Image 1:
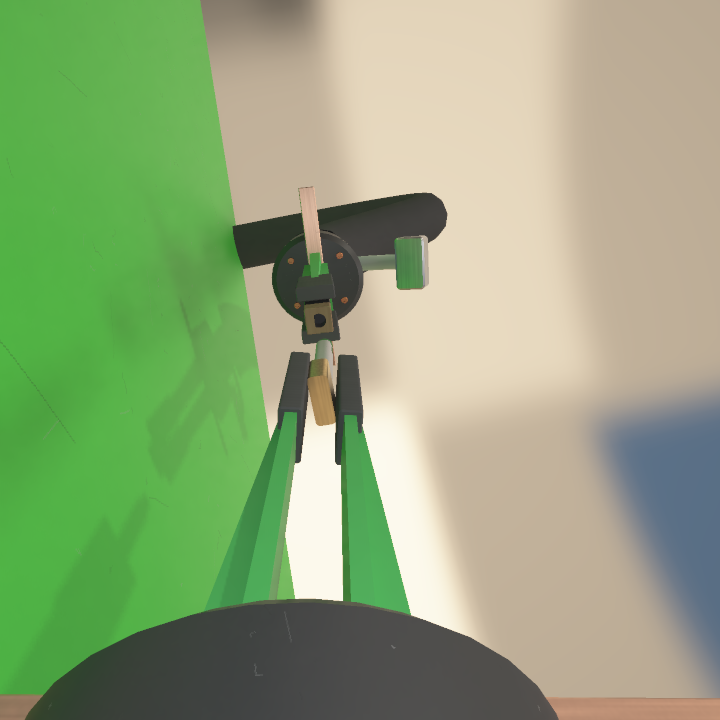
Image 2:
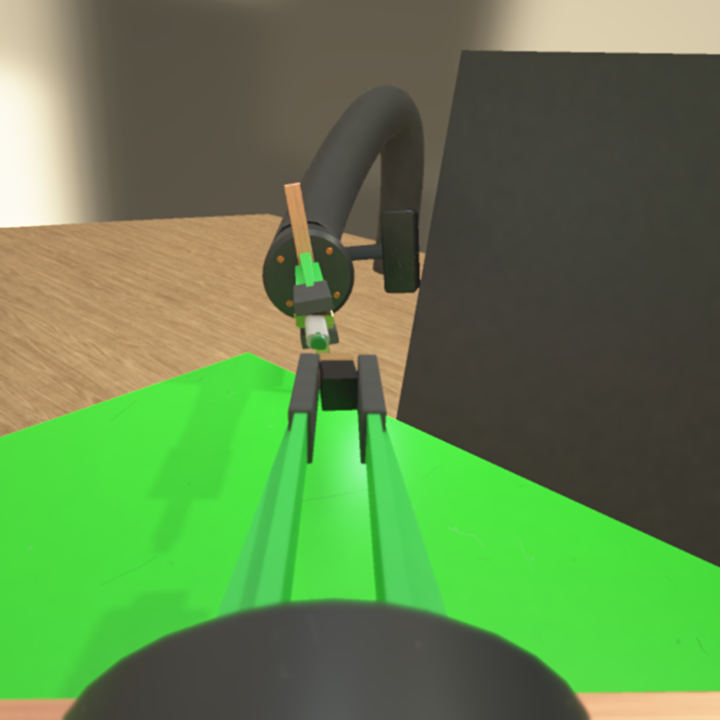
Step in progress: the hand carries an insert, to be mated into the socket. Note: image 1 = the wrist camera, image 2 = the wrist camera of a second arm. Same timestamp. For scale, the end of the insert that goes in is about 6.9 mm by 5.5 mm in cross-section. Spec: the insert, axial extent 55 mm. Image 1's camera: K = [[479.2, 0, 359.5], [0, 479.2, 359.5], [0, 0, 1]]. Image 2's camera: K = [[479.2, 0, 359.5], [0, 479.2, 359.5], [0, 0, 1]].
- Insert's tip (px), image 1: (324, 345)
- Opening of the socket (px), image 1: (318, 320)
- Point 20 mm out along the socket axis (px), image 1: (319, 334)
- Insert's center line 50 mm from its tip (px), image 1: (322, 394)
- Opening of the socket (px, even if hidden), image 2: (334, 368)
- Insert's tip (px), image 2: (318, 345)
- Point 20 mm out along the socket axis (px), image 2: (331, 349)
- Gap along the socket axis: 21 mm
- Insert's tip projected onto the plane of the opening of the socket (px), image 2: (321, 364)
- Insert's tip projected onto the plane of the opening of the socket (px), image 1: (323, 330)

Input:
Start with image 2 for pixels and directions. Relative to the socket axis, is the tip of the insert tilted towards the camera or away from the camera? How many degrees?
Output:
Towards, 2.6°

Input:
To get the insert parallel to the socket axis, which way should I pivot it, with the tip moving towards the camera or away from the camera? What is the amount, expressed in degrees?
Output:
Away, 2.6°

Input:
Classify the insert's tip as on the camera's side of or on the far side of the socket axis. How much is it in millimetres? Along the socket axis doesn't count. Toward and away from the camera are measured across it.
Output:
Camera's side, 3 mm

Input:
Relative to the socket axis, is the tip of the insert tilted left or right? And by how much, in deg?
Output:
Right, 0.4°

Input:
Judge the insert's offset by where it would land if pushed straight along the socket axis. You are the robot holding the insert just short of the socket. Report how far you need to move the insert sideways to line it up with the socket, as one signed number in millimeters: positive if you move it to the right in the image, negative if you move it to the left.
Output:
+5 mm

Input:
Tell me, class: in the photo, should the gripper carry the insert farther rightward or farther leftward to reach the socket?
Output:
It should carry it farther rightward.
